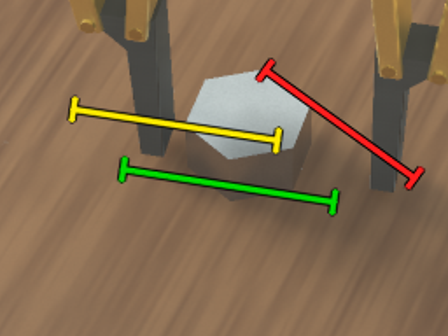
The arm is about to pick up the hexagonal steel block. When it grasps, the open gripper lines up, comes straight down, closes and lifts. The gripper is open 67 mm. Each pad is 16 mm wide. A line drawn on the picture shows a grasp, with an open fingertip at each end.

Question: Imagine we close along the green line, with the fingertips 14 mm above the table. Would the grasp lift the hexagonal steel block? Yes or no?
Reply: No
